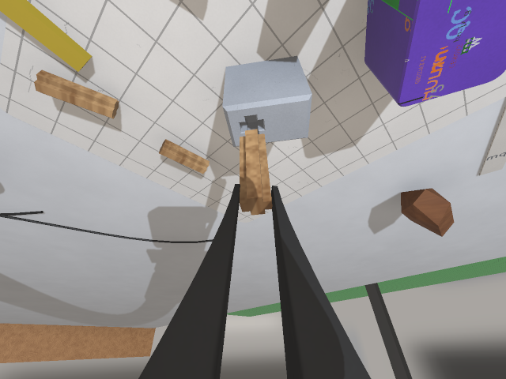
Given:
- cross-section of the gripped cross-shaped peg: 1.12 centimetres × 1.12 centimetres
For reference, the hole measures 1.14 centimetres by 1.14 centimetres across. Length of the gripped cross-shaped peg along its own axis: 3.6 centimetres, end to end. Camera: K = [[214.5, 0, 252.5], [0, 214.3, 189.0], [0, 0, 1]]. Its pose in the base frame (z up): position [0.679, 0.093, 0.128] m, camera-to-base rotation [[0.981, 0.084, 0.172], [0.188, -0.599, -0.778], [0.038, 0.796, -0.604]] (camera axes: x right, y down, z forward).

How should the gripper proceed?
It's lined up and straight, so push it straight in.

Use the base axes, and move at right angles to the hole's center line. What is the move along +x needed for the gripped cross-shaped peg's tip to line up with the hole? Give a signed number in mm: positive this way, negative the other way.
0

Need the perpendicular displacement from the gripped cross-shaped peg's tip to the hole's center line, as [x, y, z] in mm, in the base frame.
[-0.1, 0.0, 0.0]

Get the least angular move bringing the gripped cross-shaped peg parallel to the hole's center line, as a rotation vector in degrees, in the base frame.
[0, 0, 0]

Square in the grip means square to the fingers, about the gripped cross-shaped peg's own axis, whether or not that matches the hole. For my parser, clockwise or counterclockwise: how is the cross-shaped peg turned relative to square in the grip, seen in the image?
counterclockwise

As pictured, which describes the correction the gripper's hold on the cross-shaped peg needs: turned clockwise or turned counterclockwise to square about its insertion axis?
It needs to be turned clockwise.
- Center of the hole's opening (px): [251, 126]
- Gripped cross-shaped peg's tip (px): [252, 139]
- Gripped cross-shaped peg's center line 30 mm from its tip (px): [255, 192]
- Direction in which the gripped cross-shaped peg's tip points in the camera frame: [-0.04, -0.80, 0.60]
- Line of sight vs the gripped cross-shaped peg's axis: 40°
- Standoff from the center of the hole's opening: 10 mm
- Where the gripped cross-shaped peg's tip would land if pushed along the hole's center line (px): [252, 126]
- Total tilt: 0°
